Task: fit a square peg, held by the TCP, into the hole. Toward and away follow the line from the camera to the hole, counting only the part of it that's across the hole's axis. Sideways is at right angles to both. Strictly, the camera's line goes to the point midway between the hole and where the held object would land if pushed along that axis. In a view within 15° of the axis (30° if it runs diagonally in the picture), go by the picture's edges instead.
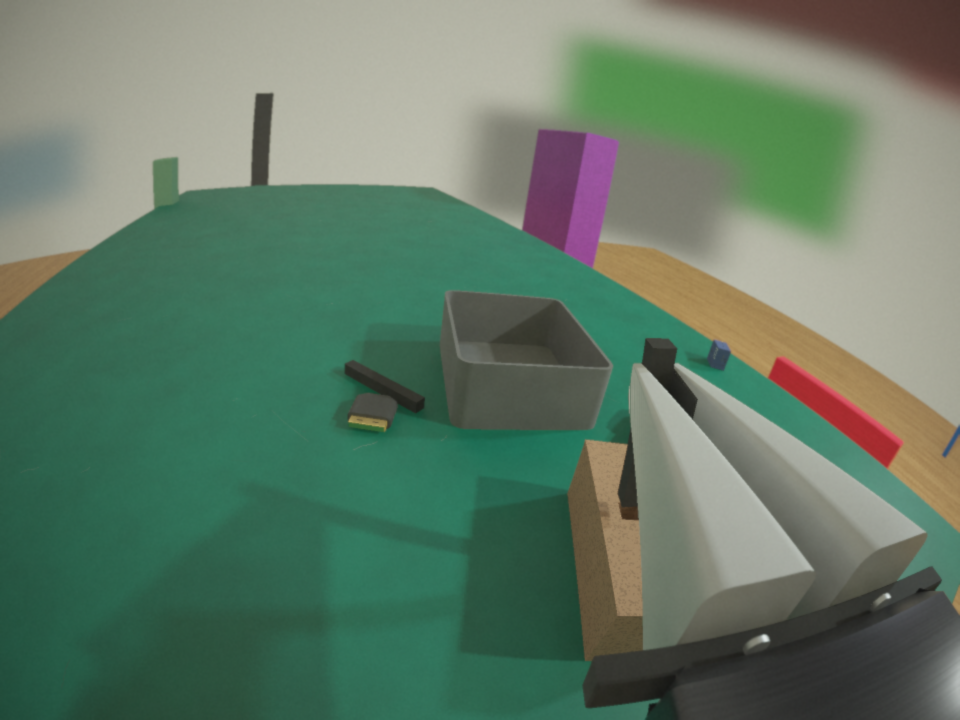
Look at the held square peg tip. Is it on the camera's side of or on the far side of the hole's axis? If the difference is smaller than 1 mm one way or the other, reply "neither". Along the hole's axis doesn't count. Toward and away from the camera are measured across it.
Camera's side

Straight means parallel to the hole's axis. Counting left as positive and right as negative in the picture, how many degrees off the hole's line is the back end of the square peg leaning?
8°

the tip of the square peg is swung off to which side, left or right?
right

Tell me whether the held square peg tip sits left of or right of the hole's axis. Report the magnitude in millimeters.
3 mm left

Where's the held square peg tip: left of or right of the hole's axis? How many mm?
3 mm left

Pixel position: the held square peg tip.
(629, 499)

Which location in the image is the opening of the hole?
(630, 511)

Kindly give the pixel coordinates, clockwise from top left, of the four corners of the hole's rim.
(618, 502), (638, 504), (643, 520), (622, 518)

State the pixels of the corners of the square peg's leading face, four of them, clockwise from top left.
(617, 493), (636, 492), (641, 506), (621, 507)

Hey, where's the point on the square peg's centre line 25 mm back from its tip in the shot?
(639, 457)

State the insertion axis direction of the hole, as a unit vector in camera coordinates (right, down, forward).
[-0.14, 0.87, 0.47]

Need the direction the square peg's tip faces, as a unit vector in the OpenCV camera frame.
[0.00, 0.90, 0.44]

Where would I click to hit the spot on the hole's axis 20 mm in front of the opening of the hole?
(644, 481)

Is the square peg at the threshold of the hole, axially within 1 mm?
No

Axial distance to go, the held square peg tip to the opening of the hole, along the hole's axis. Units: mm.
9 mm

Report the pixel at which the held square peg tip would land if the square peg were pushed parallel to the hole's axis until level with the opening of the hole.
(623, 512)
